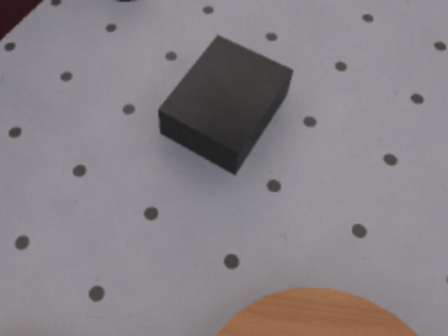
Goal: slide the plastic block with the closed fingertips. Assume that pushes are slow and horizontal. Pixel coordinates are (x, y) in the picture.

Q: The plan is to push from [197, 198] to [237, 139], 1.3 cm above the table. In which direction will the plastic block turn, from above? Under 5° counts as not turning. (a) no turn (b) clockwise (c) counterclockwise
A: c
